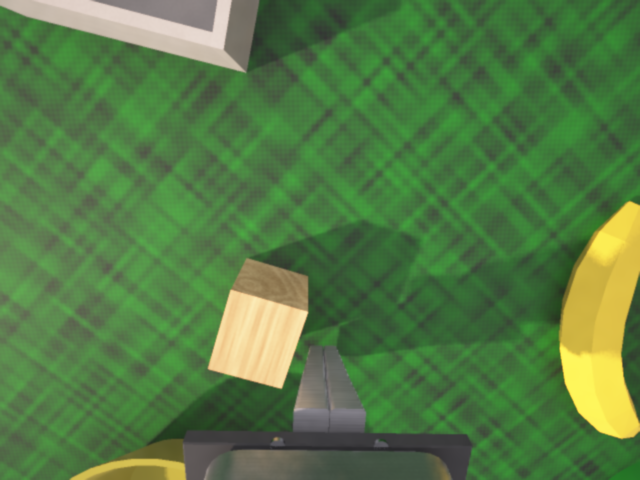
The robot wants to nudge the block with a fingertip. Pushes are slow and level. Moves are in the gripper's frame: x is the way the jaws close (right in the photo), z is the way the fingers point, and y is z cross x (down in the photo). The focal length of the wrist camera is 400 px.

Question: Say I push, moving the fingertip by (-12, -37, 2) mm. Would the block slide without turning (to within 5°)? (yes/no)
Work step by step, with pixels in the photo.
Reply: The push goes from (322, 359) to (300, 285).
In the photo, it goes mostly up.
The center of mass is at (262, 318). Projected to the push's height, it's at (265, 308).
The push's line passes right of the center of mass.
Pushing up, right of the center of mass, turns it counterclockwise.
Answer: no

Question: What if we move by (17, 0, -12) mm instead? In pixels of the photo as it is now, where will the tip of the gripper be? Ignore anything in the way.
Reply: (360, 375)

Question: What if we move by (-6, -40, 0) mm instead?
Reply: (313, 282)
